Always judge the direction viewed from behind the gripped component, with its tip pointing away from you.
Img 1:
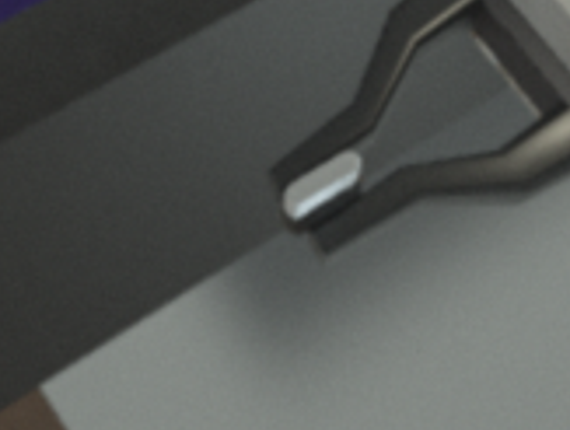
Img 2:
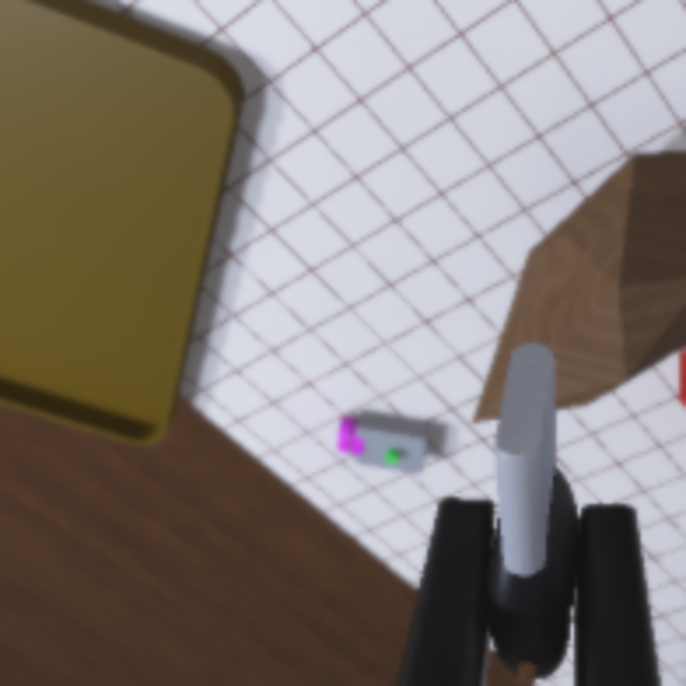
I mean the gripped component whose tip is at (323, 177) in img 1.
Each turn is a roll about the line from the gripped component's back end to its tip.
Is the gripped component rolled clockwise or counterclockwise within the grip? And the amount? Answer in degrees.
counterclockwise, 4°
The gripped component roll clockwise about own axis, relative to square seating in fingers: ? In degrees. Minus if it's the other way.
-4
